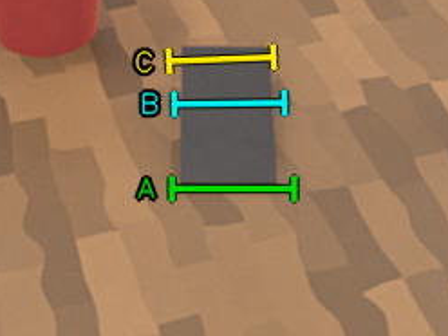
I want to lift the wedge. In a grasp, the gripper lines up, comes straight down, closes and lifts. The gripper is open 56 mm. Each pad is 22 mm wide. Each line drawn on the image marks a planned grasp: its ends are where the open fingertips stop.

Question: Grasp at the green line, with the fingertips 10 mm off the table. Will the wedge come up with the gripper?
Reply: No
